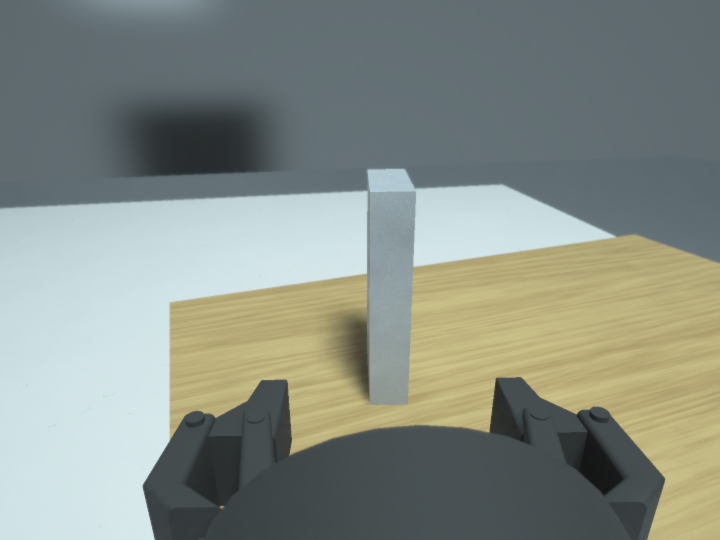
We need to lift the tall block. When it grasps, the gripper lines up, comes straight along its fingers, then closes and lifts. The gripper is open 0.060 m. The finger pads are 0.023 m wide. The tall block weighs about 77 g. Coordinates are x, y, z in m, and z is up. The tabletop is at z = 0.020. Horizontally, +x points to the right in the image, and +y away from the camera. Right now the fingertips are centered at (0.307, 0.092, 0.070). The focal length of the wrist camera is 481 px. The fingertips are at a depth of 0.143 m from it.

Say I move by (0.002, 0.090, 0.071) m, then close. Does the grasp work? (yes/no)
no

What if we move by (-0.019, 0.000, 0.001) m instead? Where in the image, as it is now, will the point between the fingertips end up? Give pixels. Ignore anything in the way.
(328, 408)

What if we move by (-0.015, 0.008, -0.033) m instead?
(343, 475)

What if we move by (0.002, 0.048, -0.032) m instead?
(387, 398)

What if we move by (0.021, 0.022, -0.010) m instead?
(448, 392)

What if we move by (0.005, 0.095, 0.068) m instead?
(393, 136)

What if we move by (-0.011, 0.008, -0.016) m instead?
(353, 434)

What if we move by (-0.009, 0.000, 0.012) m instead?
(360, 375)

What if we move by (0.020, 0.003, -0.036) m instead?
(449, 492)
